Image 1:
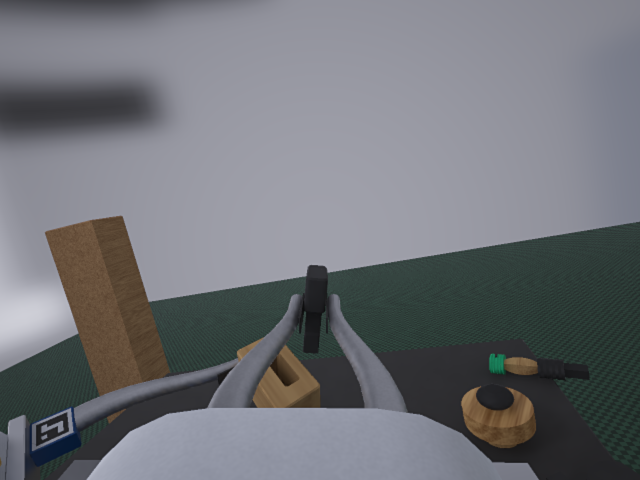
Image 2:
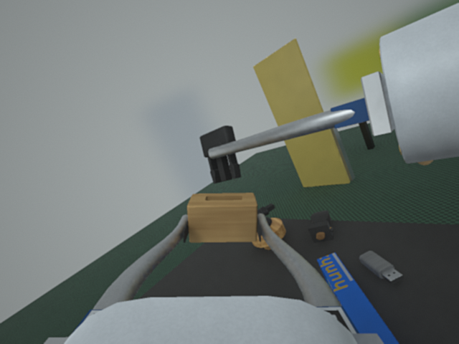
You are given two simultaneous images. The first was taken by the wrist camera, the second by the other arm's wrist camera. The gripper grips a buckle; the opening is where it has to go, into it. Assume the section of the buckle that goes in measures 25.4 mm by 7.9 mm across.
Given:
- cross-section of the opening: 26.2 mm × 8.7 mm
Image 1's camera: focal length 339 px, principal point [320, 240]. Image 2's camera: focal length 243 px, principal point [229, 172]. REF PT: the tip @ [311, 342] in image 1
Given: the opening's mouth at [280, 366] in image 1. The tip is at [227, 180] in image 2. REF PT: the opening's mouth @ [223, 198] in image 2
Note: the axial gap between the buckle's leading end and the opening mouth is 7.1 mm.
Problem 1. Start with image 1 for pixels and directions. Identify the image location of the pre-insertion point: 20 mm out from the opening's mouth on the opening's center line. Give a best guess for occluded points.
[277, 338]
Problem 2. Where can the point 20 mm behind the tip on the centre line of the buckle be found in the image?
[314, 307]
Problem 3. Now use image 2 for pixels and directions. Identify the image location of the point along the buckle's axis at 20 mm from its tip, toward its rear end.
[221, 155]
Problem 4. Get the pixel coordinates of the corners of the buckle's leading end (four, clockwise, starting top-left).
[213, 184], [235, 178], [241, 177], [219, 182]
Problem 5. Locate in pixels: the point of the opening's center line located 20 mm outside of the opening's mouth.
[223, 170]
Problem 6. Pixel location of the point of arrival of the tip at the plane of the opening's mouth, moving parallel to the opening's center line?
[227, 189]
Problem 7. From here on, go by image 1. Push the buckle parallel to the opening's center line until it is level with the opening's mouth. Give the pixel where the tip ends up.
[311, 352]
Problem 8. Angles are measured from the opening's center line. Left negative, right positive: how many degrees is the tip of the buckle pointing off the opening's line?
-8°
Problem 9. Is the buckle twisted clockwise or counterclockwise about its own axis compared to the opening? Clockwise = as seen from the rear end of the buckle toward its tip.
clockwise
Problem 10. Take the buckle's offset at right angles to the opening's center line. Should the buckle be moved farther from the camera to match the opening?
No
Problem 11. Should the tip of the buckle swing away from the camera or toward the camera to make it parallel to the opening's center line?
away
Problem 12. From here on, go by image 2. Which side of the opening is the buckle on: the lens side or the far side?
the far side
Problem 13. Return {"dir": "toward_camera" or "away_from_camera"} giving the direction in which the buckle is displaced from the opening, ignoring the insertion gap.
{"dir": "away_from_camera"}
